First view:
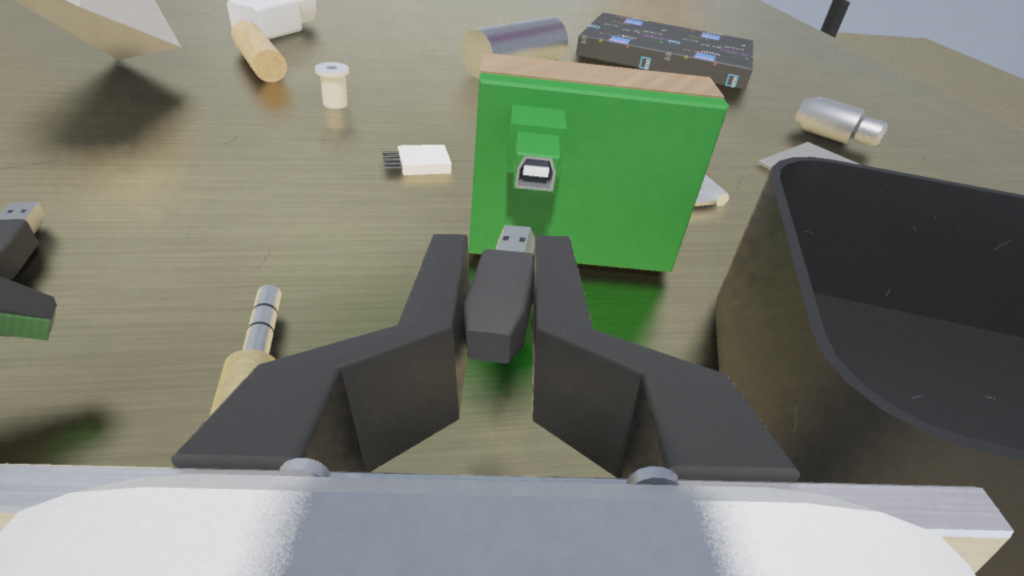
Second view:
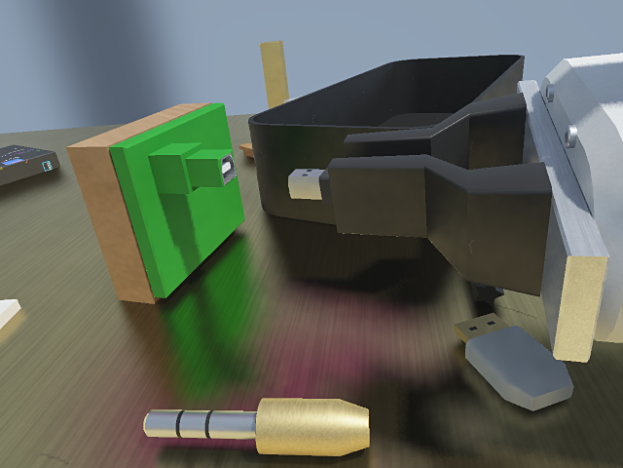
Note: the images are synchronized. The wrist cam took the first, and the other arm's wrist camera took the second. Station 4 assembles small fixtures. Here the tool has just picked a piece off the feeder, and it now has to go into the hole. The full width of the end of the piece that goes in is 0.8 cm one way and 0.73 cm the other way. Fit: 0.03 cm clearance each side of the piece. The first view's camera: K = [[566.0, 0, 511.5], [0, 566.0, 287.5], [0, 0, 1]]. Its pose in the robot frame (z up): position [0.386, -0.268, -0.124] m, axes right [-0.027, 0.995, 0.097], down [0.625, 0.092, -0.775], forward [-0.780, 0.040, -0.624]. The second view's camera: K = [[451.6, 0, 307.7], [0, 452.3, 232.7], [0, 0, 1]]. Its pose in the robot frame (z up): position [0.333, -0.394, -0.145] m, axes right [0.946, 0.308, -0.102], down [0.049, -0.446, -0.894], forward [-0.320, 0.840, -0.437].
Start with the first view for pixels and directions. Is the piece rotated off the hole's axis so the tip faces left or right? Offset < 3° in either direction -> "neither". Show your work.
Tip at (517,239)
30 mm back along its center line: (494,324)
If it were straight, that would be at (514,331)
The difference has a component of 20.2 px left
At about 5.48 px/mm, that's 20.2 / 5.48 = 3.7 mm
Its tail end leans asin(3.7 / 30) = 7° that way, so its tip points right
So: right

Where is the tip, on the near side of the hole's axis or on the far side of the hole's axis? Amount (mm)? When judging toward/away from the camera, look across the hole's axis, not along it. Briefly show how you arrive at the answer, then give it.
The first view: tip at (517,239), hole at (536,173)
The second view: tip at (293,182), hole at (228,168)
Let g be the gap along the axis, d the offset away from the first view's camera, and s the offset to the right in the first view
s ≈ -4.2 mm
In the first view it looks 14.5 mm out along the axis: 0.46 g + 0.89 d + 0.03 s = 14.5
In the second view it looks 21.2 mm out along the axis: 0.88 g + 0.2 d + 0.44 s = 21.2
Solving: g = 25.4 mm, d = 3.3 mm
So: 3.3 mm to the far side

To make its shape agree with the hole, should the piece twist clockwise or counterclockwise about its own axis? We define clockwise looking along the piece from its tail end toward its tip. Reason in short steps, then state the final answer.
Across its tip, its midline runs from (500,238) to (535,241)
Matched to the hole, that would run from (500,236) to (535,242)
So it's rolled about 5° counterclockwise
So: clockwise

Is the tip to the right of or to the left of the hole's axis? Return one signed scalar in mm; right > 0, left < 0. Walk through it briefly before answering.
Tip at (517,239), hole at (536,173)
Gap along the axis ≈ 25.6 mm
Pushed straight in, it lands at (519,184)
Its miss has a component of 16.4 px left
Scale that way ≈ 3.88 px/mm
Offset = 16.4 / 3.88 = 4.2 mm
So: -4.2

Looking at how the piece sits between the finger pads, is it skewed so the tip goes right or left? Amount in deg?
7° right

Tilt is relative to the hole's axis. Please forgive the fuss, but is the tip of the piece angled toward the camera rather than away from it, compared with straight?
No

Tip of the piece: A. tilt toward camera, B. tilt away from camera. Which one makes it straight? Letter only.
A

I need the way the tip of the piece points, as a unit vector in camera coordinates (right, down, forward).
[0.15, -0.58, 0.80]

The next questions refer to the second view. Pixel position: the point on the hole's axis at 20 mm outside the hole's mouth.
(280,168)

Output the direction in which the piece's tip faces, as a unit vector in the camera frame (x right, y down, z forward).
[-0.90, -0.08, 0.44]

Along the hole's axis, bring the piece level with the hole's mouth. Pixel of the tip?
(224,181)

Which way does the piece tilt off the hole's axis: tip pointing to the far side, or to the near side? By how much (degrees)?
7° to the far side

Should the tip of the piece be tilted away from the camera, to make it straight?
No
